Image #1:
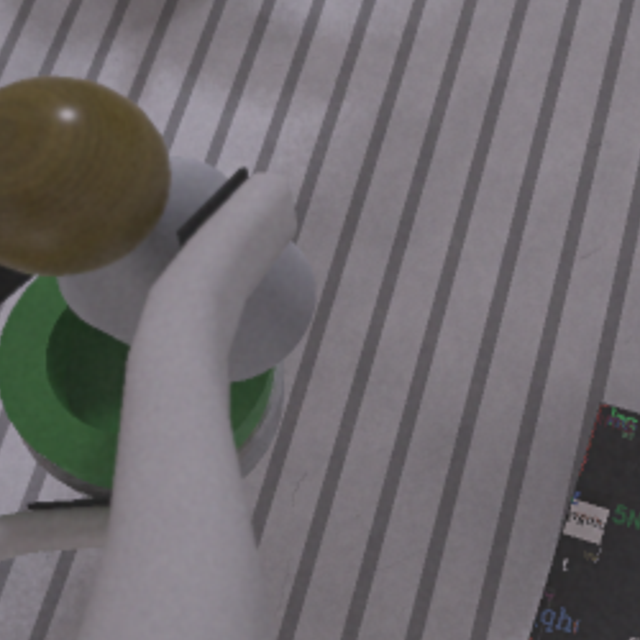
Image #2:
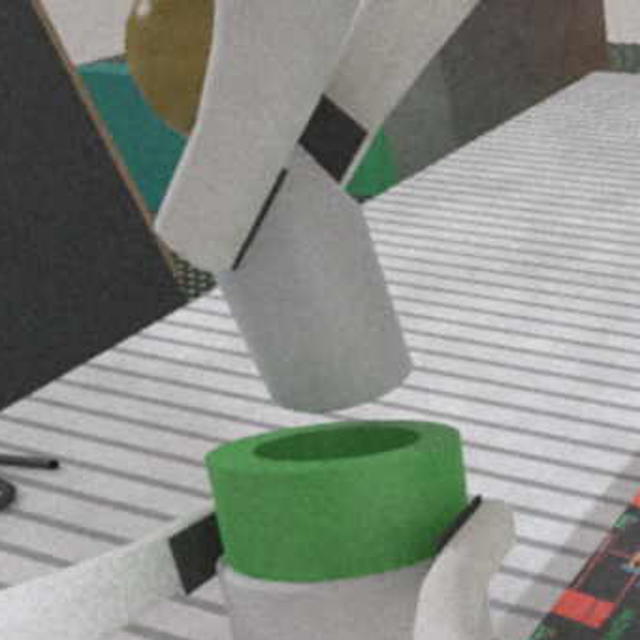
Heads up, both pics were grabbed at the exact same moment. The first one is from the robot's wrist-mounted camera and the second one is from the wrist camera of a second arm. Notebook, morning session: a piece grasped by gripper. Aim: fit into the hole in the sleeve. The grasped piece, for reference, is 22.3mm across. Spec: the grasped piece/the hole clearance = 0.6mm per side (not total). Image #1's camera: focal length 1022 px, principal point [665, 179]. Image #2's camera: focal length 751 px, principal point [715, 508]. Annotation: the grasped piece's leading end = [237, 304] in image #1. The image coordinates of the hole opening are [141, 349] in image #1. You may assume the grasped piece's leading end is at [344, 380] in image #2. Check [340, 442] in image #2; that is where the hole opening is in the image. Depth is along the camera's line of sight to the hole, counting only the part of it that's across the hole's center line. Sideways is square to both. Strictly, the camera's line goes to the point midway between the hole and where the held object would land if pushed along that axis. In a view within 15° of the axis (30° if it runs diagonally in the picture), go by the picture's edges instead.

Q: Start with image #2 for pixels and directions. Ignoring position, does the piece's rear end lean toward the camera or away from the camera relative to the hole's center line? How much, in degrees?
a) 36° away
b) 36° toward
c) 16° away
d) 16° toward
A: d
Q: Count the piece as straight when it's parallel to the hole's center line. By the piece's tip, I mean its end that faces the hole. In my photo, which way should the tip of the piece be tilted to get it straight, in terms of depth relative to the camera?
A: Toward the camera
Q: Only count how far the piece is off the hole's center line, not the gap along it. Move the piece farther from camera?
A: No
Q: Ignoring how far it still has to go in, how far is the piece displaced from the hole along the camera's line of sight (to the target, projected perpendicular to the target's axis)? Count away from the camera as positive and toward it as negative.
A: +13.2 mm
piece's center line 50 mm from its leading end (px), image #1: [31, 155]
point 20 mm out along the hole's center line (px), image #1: [121, 312]
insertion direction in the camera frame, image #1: [-0.33, 0.37, 0.87]
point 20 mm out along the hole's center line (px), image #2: [317, 307]
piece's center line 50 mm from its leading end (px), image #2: [204, 23]
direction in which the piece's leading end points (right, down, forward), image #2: [0.05, 0.79, 0.61]
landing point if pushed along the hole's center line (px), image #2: [351, 425]
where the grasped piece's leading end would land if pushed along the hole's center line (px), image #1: [239, 318]
